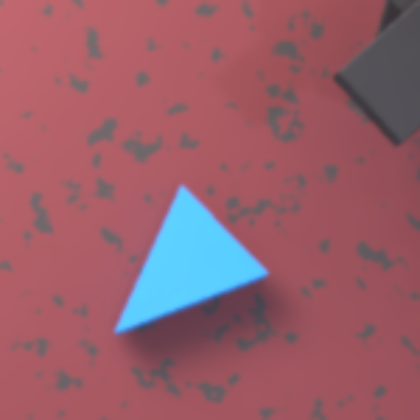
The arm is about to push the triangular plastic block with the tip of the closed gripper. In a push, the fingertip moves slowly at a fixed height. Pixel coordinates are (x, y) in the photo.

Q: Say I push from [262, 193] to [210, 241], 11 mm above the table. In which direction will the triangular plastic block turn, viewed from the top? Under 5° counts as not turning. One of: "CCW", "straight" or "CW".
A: straight
